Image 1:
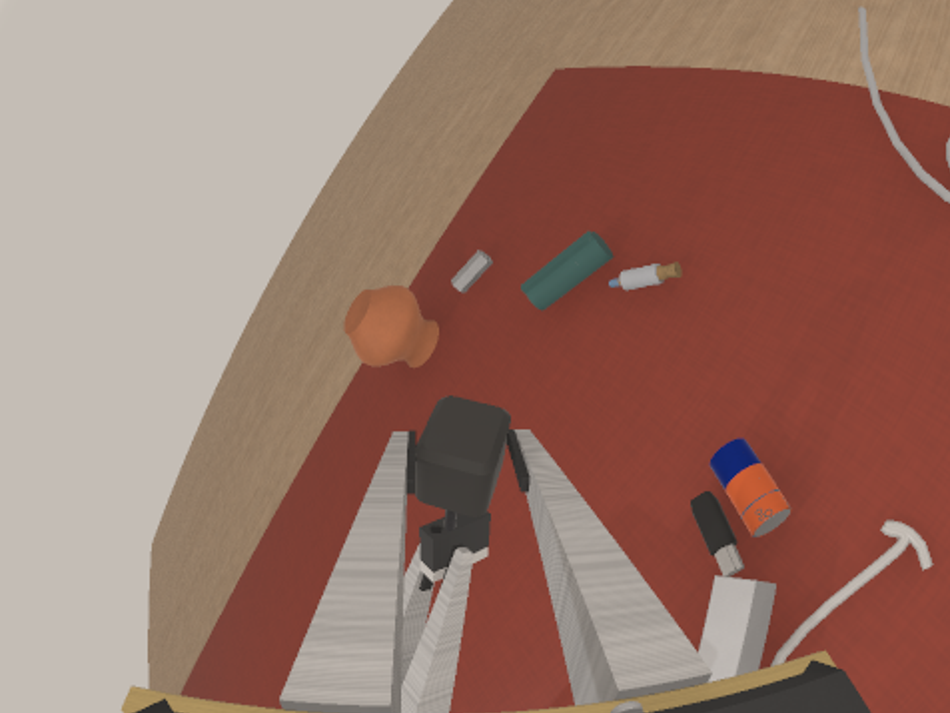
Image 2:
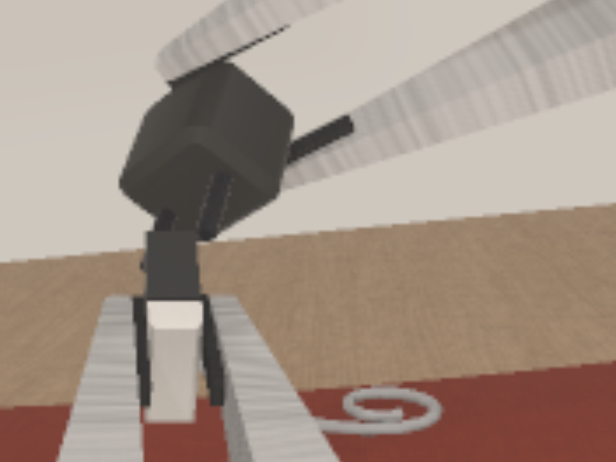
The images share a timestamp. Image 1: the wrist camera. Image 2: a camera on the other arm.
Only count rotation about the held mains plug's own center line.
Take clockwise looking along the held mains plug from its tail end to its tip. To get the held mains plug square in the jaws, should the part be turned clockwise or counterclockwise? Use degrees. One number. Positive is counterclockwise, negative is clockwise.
+19
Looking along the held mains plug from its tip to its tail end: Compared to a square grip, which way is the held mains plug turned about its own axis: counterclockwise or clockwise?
counterclockwise
